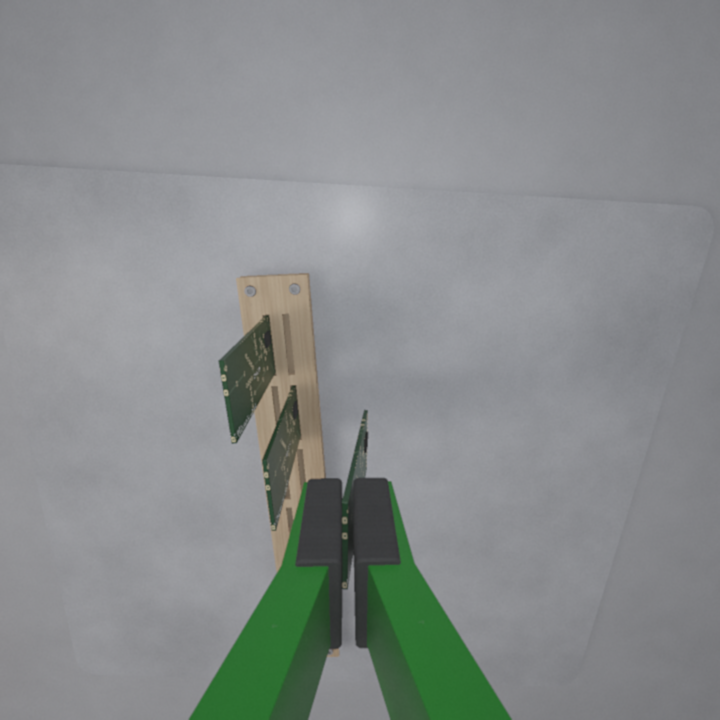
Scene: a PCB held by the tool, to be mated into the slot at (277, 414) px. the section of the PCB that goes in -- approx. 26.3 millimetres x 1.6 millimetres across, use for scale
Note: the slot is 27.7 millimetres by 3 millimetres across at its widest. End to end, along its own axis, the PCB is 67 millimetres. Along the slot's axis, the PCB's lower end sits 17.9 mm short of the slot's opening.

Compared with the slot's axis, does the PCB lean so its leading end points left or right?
right
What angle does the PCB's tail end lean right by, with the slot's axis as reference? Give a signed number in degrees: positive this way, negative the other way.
-7
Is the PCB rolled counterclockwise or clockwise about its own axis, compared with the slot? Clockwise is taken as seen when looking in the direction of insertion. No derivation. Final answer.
clockwise
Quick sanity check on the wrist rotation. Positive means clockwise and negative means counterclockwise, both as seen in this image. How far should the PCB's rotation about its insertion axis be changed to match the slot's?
-3°
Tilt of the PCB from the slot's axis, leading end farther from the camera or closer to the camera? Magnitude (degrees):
farther, 3 degrees
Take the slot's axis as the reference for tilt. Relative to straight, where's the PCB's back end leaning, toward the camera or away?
It's leaning toward the camera.
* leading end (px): [365, 439]
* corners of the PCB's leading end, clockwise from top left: [364, 409], [367, 409], [367, 467], [363, 467]
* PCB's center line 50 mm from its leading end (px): [352, 509]
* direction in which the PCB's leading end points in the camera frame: [0.09, -0.23, 0.97]
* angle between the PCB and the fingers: 9 degrees
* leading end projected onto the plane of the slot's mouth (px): [364, 420]
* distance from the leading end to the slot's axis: 40.0 mm
